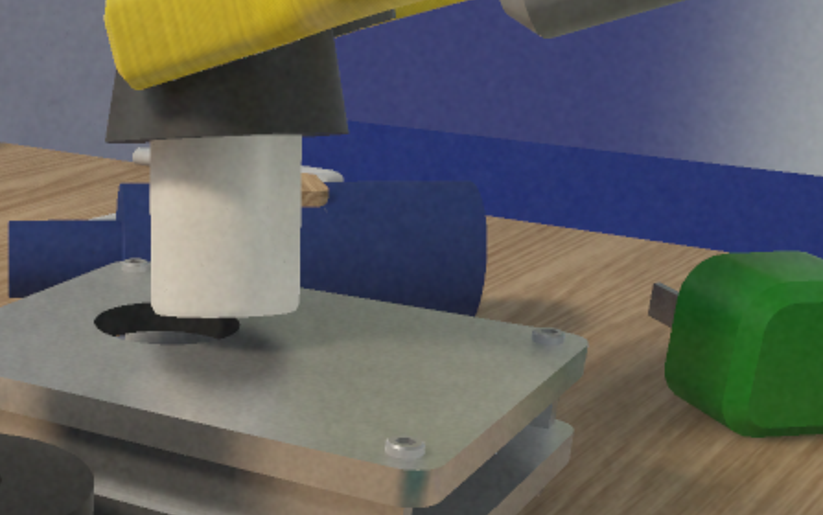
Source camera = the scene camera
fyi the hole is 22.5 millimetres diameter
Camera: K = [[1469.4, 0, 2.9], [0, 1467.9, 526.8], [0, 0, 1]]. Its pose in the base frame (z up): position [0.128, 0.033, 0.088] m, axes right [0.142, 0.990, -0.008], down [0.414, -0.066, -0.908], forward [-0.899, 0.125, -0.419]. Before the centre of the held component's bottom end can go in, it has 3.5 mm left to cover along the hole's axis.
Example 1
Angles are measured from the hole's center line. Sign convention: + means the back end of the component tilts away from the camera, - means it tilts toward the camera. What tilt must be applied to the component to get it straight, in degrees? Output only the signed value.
-11
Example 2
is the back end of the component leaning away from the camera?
yes
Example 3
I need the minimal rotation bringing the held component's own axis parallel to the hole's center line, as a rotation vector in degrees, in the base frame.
[0, 12, 0]
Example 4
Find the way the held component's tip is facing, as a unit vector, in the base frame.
[0.20, 0.00, -0.98]
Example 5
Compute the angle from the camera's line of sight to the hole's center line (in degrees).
73
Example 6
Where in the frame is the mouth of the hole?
(166, 322)
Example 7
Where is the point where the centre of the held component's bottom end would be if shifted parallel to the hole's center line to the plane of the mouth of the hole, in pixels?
(223, 333)
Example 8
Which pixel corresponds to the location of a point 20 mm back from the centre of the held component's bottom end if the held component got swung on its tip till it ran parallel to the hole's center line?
(232, 177)
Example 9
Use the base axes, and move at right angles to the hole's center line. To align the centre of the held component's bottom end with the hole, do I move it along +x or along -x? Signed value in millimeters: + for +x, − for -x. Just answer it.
-7
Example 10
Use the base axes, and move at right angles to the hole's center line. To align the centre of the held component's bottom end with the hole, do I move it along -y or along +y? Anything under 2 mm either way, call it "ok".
-y
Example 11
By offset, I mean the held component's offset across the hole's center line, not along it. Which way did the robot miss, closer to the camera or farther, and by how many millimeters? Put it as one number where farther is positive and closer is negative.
-5 mm
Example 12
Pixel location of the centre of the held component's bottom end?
(225, 311)
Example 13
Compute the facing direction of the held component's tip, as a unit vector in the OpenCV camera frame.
[0.03, 0.97, 0.23]
